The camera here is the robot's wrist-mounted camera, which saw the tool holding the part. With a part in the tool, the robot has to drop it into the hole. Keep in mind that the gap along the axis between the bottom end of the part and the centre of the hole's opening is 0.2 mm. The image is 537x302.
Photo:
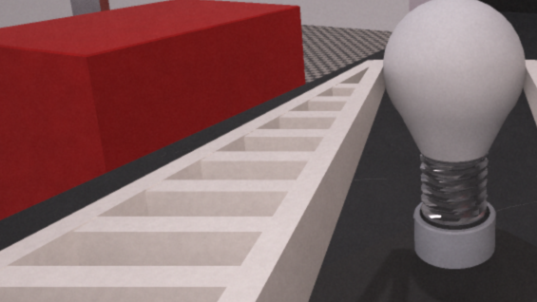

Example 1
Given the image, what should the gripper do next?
It's lined up and straight, so push it straight in.
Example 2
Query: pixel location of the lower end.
[454, 210]
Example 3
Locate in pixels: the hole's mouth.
[454, 211]
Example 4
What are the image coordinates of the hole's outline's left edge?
[419, 211]
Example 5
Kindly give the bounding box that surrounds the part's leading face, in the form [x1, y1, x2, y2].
[423, 196, 484, 226]
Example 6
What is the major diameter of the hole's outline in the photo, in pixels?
71 px
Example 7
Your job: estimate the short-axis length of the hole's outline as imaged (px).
35 px
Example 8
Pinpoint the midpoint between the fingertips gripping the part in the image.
[454, 71]
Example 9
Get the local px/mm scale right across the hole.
4.0
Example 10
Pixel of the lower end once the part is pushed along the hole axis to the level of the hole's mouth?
[454, 211]
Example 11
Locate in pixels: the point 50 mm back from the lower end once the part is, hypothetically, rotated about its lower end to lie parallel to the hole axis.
[454, 14]
